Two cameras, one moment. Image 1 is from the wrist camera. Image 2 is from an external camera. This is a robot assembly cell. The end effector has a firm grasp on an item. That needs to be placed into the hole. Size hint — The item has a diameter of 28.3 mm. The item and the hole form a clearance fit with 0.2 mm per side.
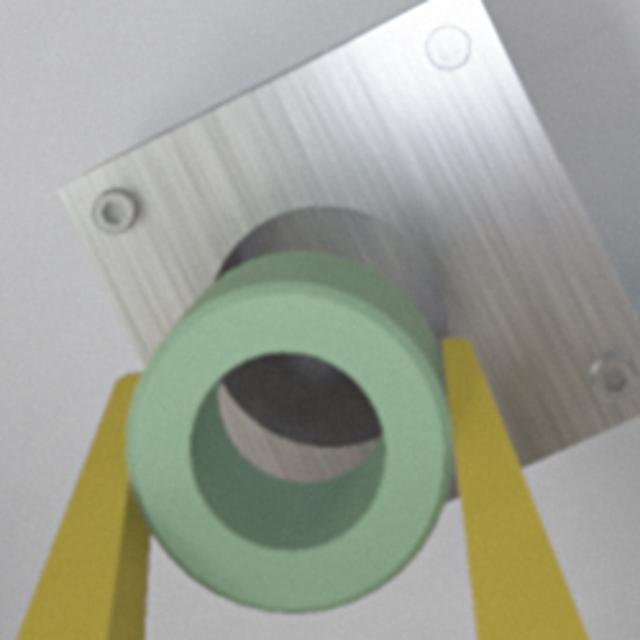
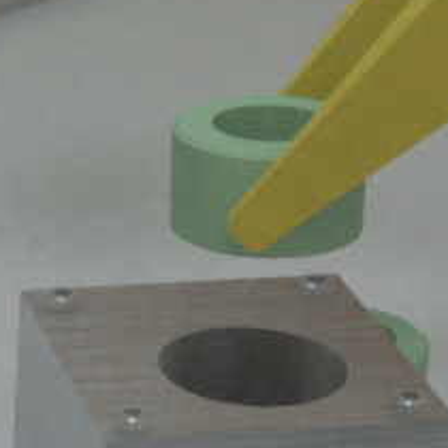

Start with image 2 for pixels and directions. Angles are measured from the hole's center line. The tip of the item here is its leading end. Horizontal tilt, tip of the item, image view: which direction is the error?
Right
